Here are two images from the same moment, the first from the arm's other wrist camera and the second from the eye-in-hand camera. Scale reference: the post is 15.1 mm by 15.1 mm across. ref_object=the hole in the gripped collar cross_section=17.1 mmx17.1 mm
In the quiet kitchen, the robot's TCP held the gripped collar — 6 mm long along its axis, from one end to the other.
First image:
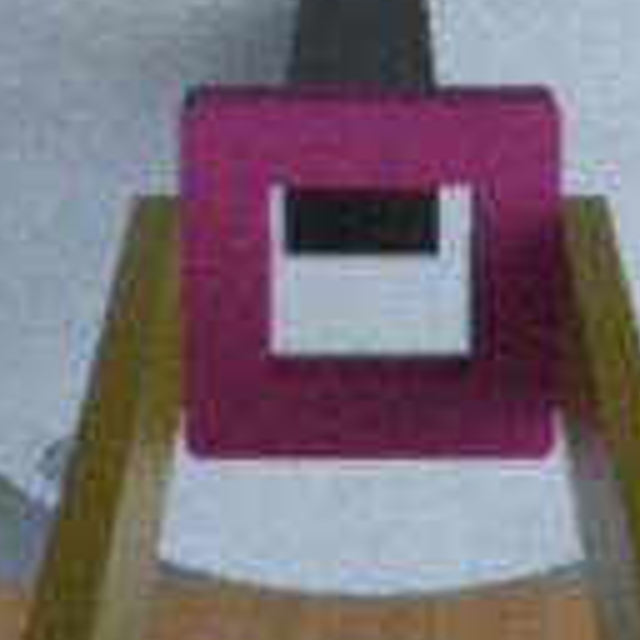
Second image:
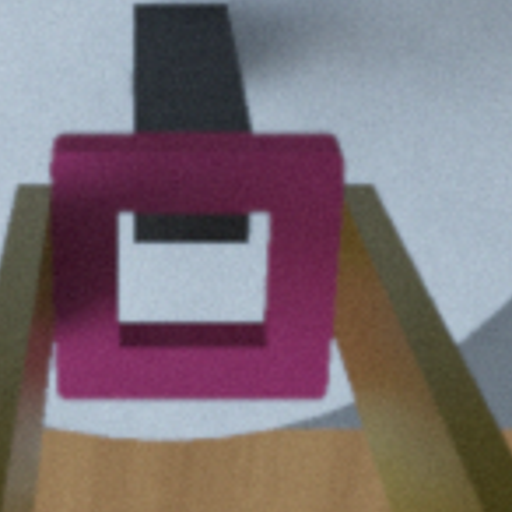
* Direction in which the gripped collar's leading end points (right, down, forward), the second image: [0.00, -0.45, 0.89]
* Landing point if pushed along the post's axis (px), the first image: [369, 188]
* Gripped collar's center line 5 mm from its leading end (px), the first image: [370, 282]
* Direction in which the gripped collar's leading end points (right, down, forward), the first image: [0.00, -0.20, 0.98]
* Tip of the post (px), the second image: [192, 191]
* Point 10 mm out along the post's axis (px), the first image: [360, 220]
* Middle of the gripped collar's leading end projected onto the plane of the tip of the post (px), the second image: [186, 187]
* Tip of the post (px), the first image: [361, 183]
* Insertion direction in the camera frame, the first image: [0.00, -0.20, 0.98]
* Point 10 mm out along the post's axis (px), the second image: [196, 227]
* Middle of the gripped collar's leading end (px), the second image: [192, 258]
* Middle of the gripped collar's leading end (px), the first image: [369, 260]
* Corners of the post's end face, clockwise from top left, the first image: [282, 108], [440, 108], [439, 257], [283, 257]
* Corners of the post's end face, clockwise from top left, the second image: [134, 137], [254, 137], [249, 243], [133, 243]
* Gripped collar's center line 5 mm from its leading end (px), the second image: [194, 279]

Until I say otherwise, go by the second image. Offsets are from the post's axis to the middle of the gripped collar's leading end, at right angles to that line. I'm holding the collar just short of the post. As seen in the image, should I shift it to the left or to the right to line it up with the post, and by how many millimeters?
To the right, 0.8 mm

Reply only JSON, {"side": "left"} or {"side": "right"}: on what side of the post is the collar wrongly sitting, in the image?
{"side": "left"}
